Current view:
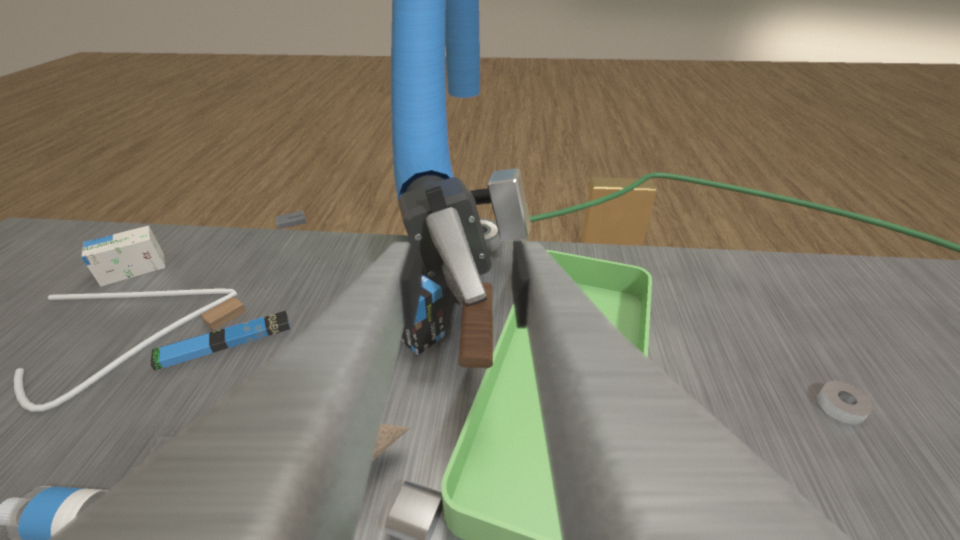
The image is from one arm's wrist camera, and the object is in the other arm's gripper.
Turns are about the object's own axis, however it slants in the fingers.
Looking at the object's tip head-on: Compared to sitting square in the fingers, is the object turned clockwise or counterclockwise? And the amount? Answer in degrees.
16 degrees clockwise
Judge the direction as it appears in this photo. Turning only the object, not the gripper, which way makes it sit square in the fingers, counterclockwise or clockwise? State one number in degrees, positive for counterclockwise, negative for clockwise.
16
